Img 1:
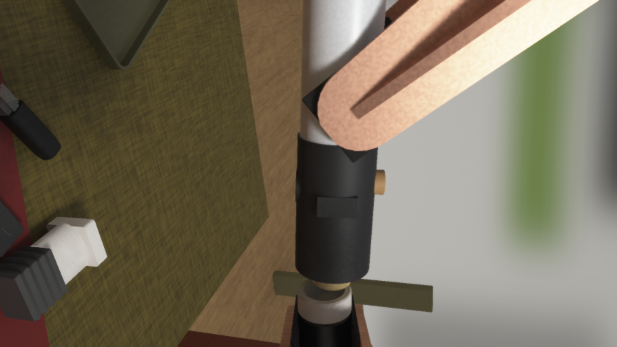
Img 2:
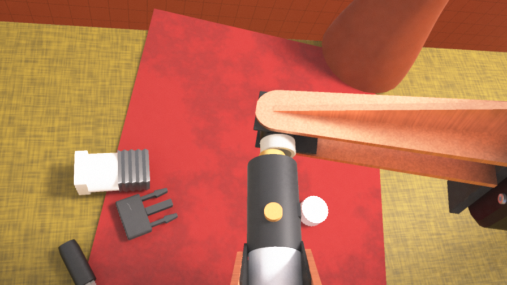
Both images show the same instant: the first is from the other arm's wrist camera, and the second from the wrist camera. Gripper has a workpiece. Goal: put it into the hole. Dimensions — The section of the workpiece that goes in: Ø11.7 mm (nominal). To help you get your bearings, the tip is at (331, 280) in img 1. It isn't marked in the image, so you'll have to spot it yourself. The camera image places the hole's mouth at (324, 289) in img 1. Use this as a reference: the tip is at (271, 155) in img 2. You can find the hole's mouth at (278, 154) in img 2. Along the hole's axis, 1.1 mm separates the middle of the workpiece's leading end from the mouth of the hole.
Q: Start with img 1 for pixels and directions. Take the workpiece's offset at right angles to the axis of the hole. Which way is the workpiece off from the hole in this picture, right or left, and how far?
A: Right, 2 mm
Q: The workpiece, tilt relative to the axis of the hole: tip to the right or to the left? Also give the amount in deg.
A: left, 3°
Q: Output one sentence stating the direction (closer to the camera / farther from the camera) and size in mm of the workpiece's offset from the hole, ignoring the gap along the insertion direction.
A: The workpiece is 3 mm farther from the camera.
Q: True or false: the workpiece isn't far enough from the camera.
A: False
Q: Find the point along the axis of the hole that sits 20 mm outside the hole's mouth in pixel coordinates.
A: (323, 227)
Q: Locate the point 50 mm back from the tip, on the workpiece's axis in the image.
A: (338, 116)
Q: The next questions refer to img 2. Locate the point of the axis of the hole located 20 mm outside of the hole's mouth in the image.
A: (279, 196)
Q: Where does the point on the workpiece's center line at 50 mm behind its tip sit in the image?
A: (274, 268)
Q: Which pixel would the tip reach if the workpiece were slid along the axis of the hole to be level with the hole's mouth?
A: (271, 152)
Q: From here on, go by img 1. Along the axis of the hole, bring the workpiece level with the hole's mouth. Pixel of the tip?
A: (331, 283)
